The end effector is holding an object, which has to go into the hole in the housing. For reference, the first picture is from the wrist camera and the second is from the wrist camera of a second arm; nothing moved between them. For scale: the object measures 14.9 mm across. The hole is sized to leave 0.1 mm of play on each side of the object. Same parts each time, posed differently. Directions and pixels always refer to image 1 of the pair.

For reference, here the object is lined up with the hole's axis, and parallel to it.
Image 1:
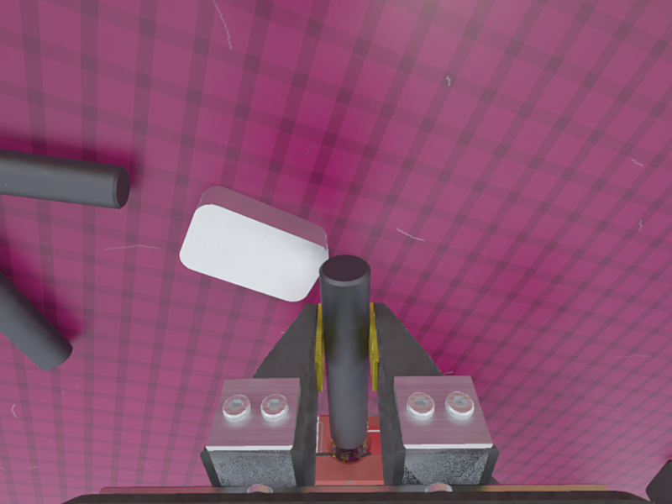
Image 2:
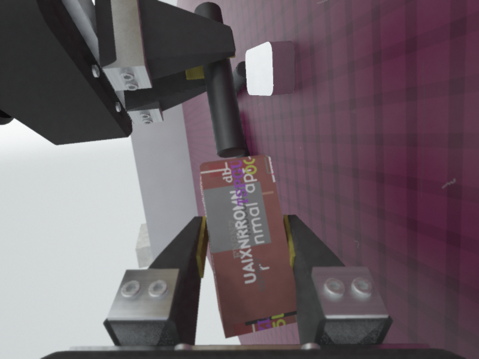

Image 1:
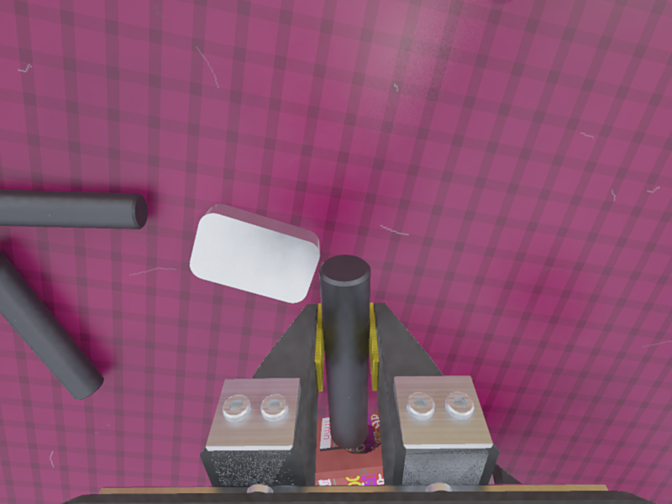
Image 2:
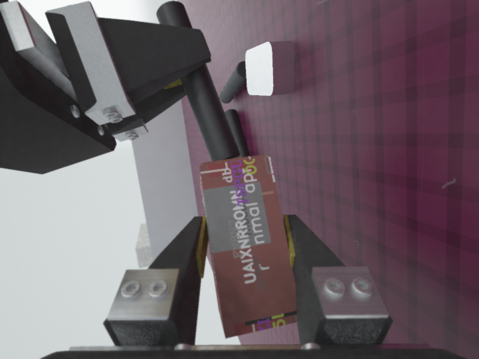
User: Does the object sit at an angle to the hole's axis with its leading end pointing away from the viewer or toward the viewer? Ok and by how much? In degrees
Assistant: 14° away
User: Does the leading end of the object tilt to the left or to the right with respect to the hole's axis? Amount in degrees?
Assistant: 7° left
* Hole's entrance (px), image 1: (361, 435)
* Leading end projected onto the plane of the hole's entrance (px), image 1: (350, 441)

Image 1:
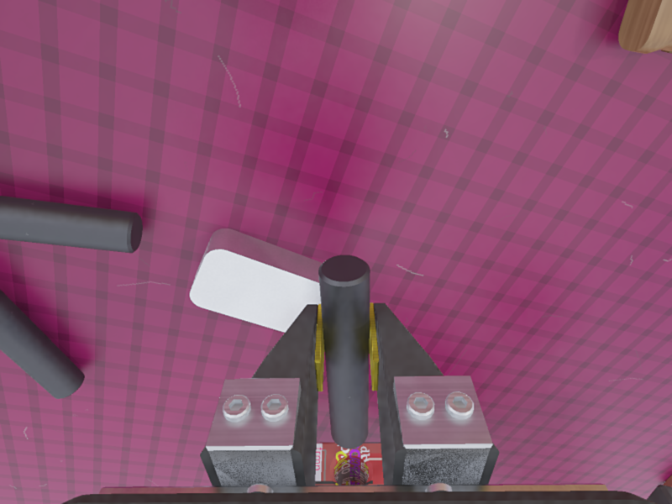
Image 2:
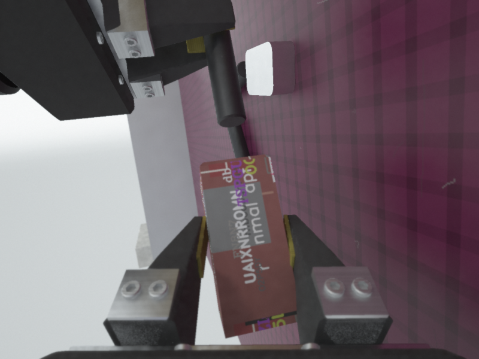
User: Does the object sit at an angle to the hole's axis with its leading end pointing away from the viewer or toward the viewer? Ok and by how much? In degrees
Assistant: 0°
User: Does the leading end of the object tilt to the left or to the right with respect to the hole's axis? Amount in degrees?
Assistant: 0°
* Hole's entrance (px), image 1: (351, 470)
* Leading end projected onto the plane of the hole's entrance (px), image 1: (350, 463)

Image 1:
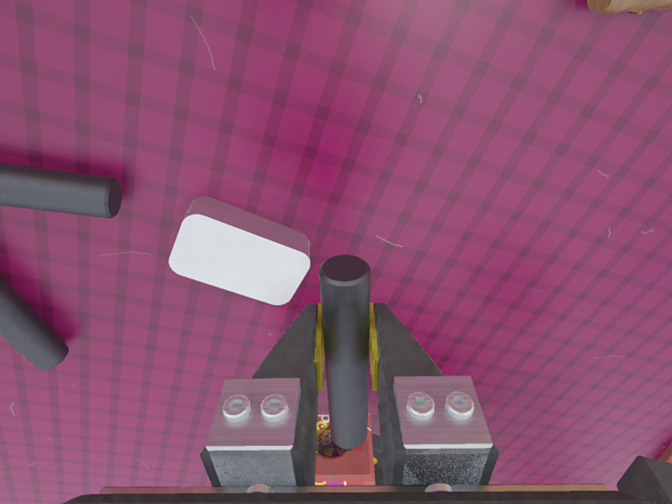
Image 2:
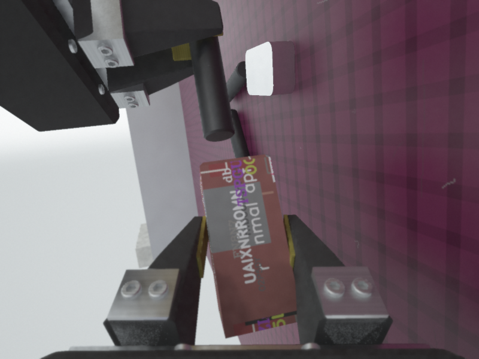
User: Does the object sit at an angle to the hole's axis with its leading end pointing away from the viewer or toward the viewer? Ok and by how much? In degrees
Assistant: 0°
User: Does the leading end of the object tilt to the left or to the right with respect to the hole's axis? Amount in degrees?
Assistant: 0°
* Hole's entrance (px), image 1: (330, 438)
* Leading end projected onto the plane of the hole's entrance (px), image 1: (349, 451)

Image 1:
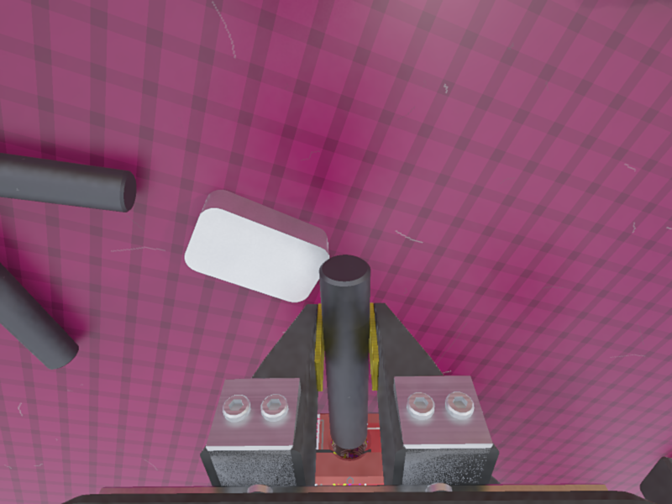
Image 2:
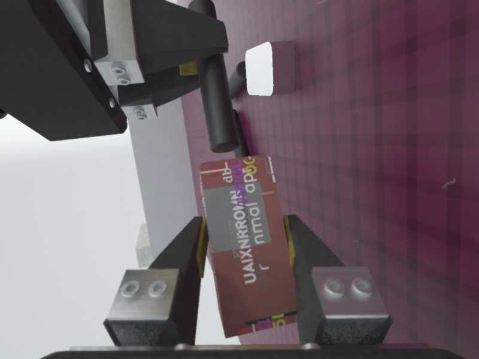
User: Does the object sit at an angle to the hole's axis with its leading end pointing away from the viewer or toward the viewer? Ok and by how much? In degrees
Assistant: 0°
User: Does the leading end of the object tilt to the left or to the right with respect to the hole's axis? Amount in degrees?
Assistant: 0°
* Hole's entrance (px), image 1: (349, 439)
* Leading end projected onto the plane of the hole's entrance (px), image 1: (349, 446)

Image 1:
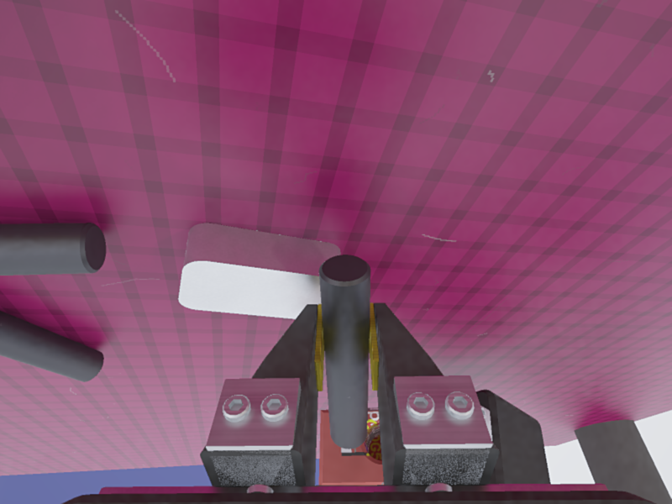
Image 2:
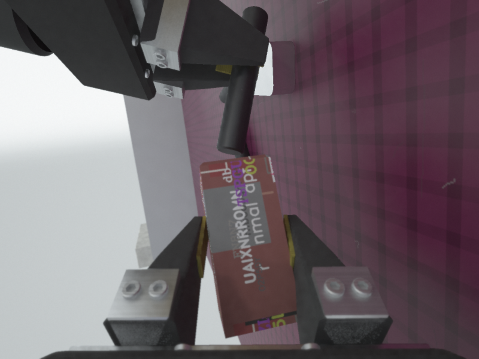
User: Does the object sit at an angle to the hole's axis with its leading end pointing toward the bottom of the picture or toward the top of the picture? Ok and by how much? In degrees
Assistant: 19° down
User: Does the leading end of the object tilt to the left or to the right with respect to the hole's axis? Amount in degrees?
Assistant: 6° left
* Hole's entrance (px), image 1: (381, 440)
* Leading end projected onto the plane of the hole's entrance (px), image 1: (352, 438)
